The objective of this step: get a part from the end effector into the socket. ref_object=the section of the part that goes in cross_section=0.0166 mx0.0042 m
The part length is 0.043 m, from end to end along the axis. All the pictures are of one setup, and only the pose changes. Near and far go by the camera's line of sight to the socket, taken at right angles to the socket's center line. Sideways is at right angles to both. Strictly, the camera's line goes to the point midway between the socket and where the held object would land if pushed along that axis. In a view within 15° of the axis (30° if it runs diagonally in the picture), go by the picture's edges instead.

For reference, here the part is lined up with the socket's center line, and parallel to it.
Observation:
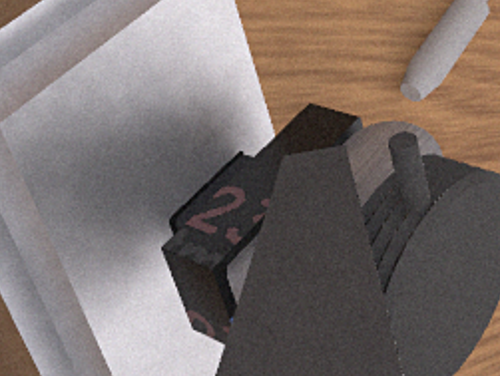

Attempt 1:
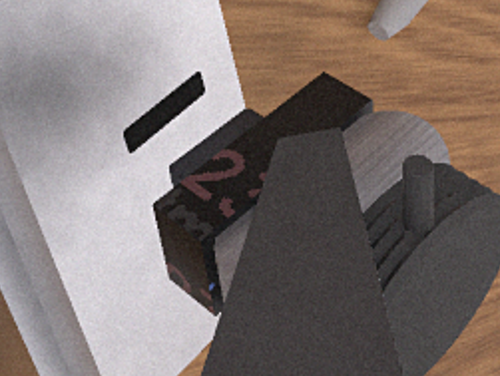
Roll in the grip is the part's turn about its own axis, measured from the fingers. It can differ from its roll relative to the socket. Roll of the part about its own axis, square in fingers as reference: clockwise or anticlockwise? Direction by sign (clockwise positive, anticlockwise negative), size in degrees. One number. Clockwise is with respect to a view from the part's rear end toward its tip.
1
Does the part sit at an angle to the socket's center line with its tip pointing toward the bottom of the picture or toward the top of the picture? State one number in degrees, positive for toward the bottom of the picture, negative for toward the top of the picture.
-8
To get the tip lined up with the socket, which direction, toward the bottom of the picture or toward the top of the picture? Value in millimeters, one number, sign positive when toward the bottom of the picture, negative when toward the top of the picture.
-2
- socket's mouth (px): [165, 111]
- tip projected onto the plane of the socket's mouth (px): [155, 120]
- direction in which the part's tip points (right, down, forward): [-0.74, -0.37, 0.56]

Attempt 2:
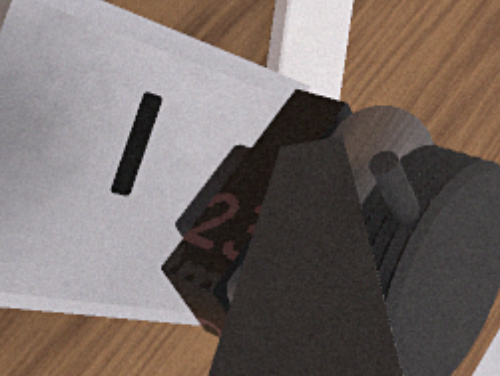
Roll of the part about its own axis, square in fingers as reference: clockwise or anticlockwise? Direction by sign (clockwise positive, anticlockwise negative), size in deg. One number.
-11
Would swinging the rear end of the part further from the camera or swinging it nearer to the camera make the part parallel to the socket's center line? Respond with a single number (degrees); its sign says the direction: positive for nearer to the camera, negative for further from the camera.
1
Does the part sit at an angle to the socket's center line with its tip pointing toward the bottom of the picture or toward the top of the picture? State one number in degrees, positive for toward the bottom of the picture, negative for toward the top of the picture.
0
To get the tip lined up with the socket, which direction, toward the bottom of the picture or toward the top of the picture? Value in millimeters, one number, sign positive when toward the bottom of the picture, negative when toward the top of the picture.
-3
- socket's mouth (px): [137, 143]
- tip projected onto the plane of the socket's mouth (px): [121, 158]
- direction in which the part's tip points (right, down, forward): [-0.79, -0.15, 0.59]

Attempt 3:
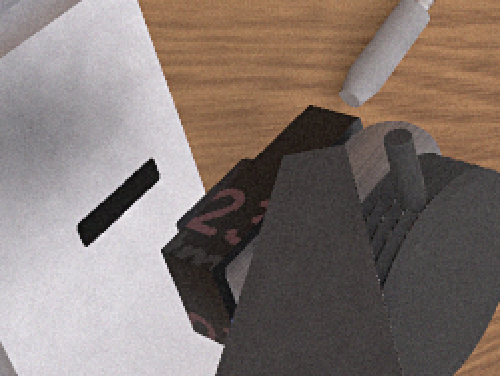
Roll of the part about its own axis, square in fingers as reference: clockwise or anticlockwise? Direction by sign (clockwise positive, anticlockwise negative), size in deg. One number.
0
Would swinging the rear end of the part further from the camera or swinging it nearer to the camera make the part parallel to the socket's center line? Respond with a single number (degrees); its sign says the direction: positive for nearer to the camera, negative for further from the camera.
-1
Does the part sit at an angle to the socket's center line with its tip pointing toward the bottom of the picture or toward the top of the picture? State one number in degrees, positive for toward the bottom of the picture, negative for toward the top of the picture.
1
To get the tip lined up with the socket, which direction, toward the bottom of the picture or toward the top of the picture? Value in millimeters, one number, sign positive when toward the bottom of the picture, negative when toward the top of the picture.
5
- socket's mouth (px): [119, 201]
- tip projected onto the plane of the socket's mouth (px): [148, 174]
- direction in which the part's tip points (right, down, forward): [-0.78, -0.12, 0.62]
